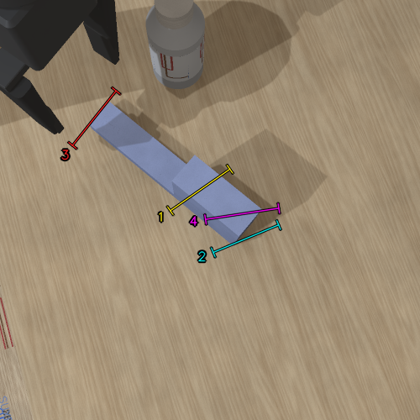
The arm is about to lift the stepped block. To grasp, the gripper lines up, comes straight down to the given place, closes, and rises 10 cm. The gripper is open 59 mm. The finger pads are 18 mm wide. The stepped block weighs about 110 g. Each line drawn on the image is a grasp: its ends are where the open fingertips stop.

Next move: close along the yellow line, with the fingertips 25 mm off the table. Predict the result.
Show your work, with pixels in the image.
Open fingertips: [170, 210] and [229, 169]
Way in: clear.
The fingers overlap it by 31 mm from their tips.
Width at the pads: 31 mm
Once gripped, the pads press on it head-on.
Weight: about 110 g
Center of mass: [197, 190], 1 mm horizontally from the middle of where it's gripped
The pads can hold that.
Answer: It's held firmly, and lifts cleanly.
